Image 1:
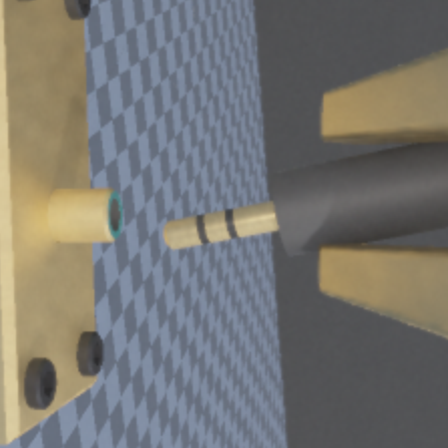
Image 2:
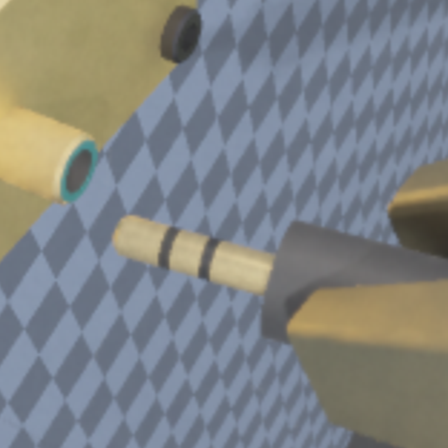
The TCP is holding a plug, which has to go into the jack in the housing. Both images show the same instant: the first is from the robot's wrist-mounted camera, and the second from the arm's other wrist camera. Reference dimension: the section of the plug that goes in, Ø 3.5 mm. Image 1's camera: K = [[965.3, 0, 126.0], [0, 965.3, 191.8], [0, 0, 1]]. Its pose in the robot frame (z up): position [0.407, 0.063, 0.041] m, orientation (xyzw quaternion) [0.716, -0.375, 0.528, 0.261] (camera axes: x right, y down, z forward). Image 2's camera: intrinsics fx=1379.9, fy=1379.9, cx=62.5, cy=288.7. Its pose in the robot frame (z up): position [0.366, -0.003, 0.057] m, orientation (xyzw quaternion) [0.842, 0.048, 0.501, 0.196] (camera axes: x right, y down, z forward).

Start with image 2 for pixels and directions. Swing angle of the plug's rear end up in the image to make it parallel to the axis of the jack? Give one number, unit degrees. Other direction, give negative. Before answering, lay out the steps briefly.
Tip at (118, 233)
10 mm back along its center line: (232, 265)
If it were straight, that would be at (223, 278)
The difference has a component of 15.4 px up in the image
At about 12.39 px/mm, that's 15.4 / 12.39 = 1.2 mm
Its rear end leans asin(1.2 / 10) = 7° that way, so its tip points down in the image
Answer: -7
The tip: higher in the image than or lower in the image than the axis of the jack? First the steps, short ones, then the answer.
Tip at (118, 233), jack at (78, 171)
Gap along the axis ≈ 5.7 mm
Pushed straight in, it lands at (62, 209)
Its miss has a component of 41.6 px down in the image
Scale that way ≈ 11.77 px/mm
Offset = 41.6 / 11.77 = 3.5 mm
Answer: Lower
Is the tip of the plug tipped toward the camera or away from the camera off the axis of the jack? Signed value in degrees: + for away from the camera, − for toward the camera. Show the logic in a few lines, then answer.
If it were straight, the plug would be seen about 66° from end-on
It's seen about 73° from end-on
Its rear end leans 73 - 66 = 7° away from the camera, so its tip points toward the camera
Answer: -7
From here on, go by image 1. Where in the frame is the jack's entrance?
(114, 214)
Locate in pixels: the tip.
(166, 236)
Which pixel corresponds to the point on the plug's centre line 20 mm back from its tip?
(333, 204)
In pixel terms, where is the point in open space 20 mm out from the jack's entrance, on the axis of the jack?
(283, 212)
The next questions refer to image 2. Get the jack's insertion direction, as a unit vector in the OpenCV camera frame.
[-0.82, -0.38, 0.42]
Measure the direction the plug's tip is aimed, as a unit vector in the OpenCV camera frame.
[-0.91, -0.27, 0.32]
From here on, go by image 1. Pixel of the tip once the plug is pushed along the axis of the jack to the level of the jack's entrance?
(121, 236)
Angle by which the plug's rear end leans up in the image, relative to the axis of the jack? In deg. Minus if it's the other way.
+10
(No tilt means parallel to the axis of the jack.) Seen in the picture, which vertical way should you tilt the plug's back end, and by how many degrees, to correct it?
Down, 10°
